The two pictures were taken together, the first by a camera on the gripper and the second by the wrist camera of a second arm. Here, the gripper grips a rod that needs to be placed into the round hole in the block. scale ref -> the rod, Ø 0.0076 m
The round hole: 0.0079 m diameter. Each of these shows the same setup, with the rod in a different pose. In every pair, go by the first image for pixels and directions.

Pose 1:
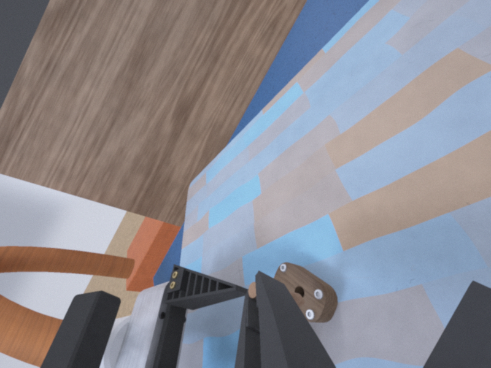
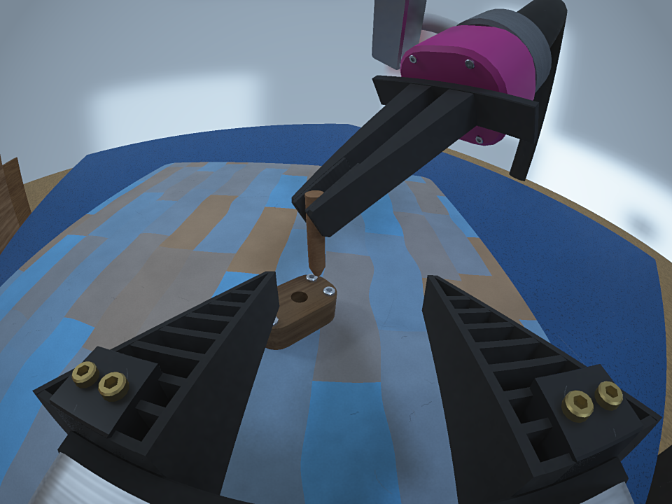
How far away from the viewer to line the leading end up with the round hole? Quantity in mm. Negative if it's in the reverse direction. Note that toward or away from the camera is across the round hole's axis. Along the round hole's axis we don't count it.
+8.8
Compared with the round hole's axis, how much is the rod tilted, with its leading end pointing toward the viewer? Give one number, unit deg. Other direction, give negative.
+3
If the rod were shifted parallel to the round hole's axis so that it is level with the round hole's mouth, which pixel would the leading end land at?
[311, 302]

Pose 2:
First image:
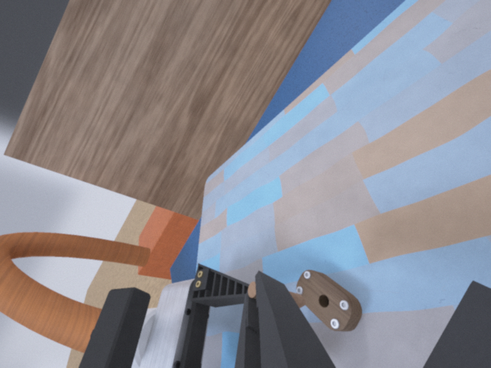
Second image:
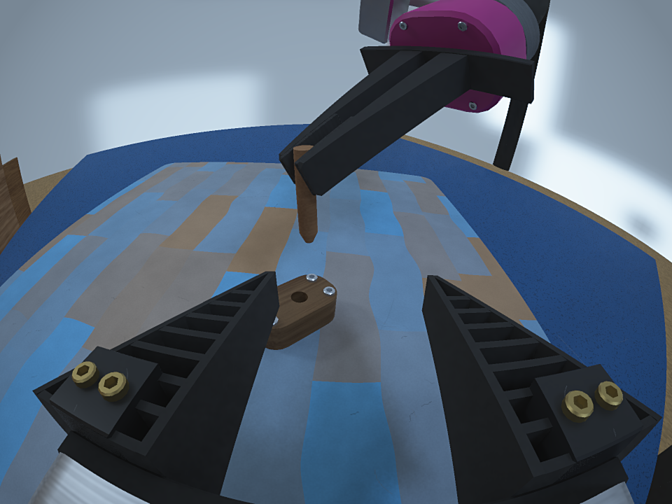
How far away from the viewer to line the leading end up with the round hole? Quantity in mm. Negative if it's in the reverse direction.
+4.1
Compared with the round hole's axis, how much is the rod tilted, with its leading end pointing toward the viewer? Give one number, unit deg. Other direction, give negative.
+4
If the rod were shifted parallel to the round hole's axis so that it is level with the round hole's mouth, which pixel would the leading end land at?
[329, 306]

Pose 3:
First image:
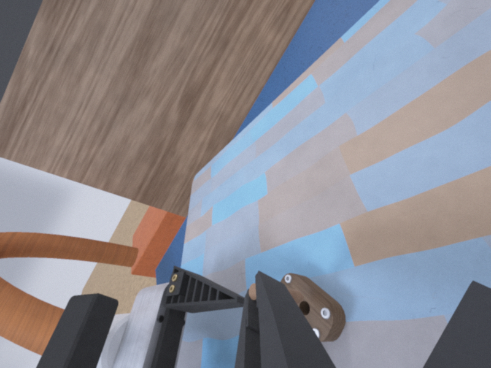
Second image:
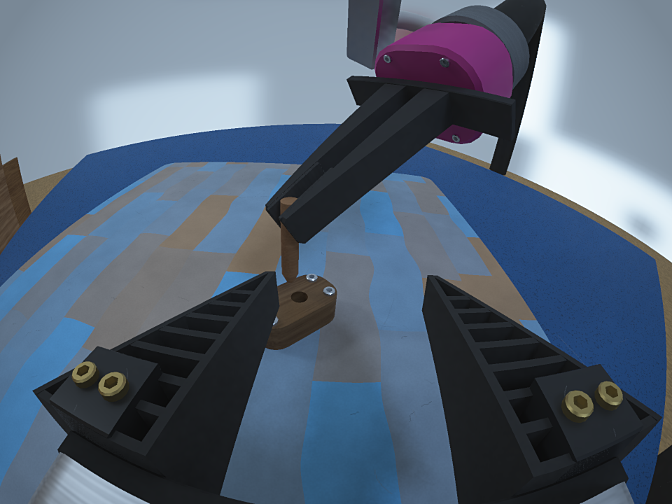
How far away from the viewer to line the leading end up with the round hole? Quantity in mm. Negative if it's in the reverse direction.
+2.4
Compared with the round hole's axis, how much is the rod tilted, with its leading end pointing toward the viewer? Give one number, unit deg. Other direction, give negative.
+1
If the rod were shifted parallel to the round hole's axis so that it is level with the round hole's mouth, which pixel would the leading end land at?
[307, 298]

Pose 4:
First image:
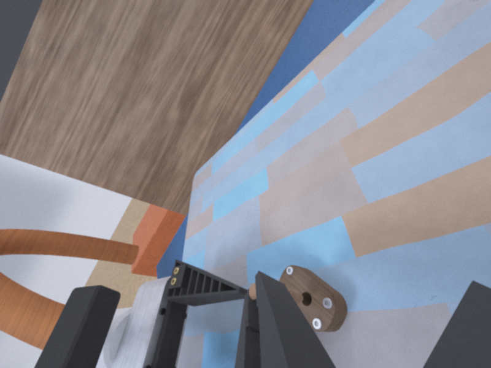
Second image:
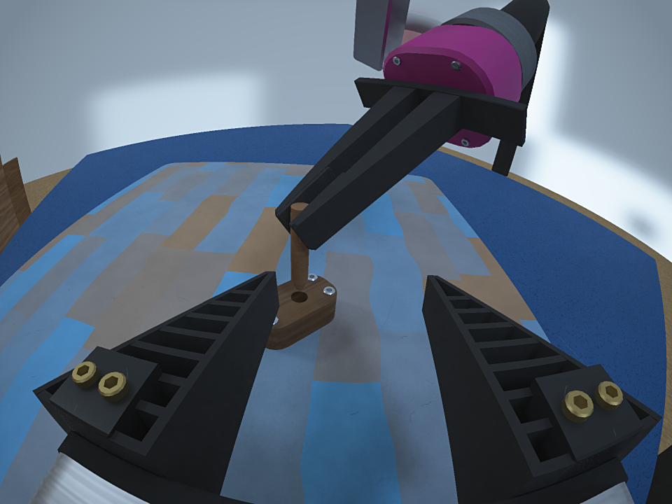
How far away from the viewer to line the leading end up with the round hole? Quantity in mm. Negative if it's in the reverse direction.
0.0
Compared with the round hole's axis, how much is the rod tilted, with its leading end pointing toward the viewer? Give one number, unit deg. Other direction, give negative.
0
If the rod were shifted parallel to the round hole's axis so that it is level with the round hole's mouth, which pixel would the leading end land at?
[306, 298]

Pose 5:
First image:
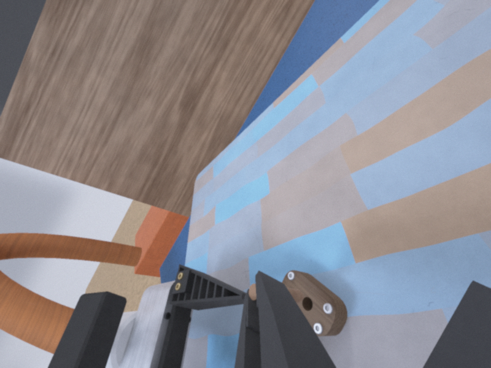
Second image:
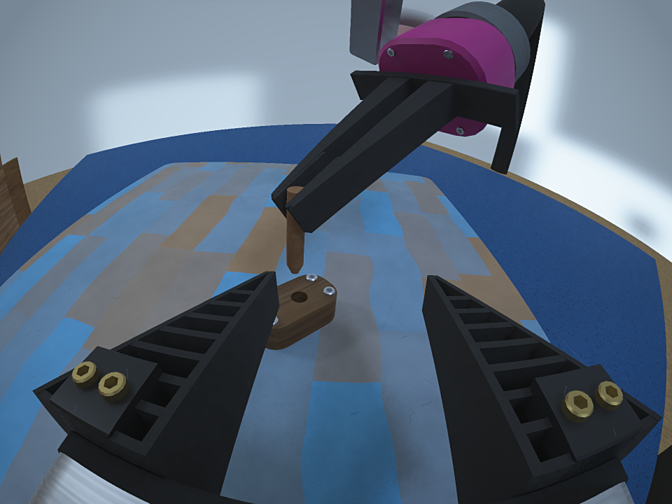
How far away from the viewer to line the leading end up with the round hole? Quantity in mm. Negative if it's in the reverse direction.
+3.7
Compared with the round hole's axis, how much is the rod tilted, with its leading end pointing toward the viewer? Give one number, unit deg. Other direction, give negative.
+1
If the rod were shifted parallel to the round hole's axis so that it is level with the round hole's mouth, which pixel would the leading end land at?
[312, 298]

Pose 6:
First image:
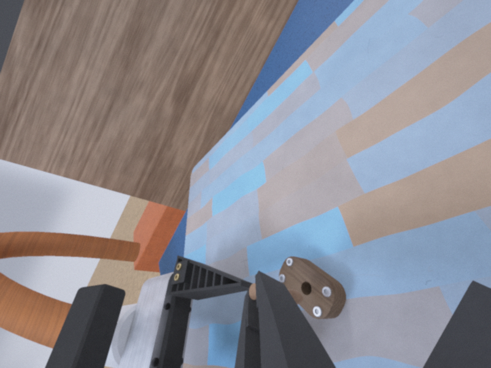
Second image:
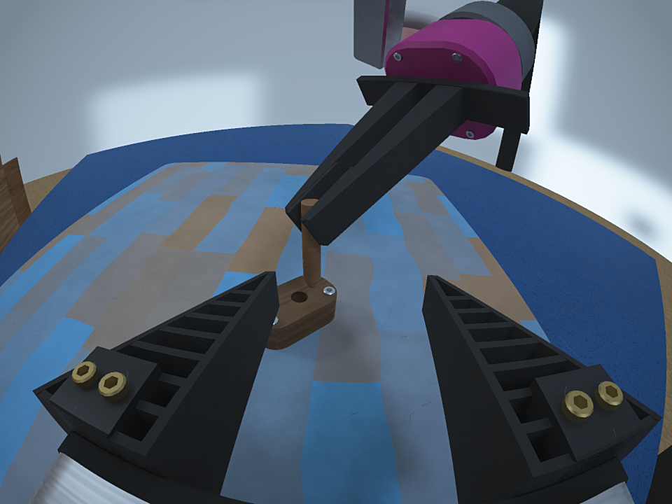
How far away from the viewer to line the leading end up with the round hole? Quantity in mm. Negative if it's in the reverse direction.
+0.9
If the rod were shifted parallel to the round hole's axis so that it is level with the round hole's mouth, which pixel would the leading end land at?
[308, 298]
